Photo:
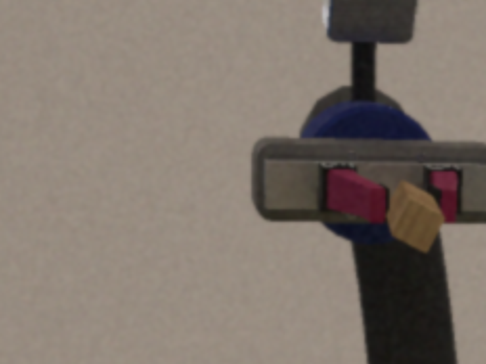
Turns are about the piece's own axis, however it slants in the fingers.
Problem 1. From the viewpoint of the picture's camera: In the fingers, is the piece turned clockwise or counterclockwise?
Clockwise

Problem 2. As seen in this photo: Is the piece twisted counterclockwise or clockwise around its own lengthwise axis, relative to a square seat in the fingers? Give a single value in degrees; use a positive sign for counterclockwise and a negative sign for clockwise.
-27

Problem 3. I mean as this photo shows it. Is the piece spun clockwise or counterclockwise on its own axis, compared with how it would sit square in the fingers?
Clockwise
